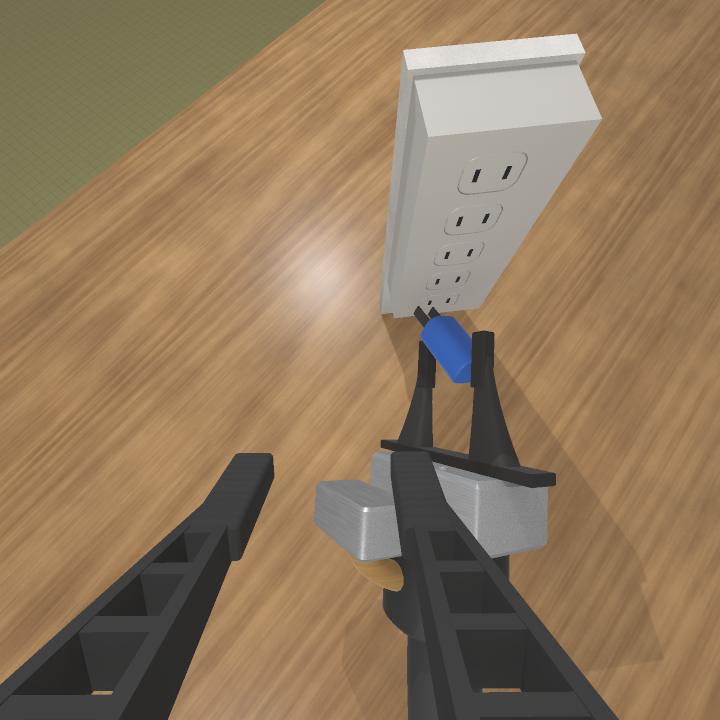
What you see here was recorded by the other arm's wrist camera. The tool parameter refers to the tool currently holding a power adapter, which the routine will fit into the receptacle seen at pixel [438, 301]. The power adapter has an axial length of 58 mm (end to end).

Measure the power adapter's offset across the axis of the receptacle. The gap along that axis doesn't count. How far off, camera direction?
6 mm too close to the camera.
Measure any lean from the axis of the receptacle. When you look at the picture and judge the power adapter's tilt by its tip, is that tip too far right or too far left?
The tip is too far left.
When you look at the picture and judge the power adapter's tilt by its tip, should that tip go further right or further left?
The tip should go further right.
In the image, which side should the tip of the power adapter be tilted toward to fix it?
Right
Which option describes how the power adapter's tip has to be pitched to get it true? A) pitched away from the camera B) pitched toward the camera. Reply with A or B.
B
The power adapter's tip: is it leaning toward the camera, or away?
away
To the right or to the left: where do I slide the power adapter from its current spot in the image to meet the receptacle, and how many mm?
To the right, 11 mm
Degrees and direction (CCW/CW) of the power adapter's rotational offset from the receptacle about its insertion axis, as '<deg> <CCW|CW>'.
29 CW
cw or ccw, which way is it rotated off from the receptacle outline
cw
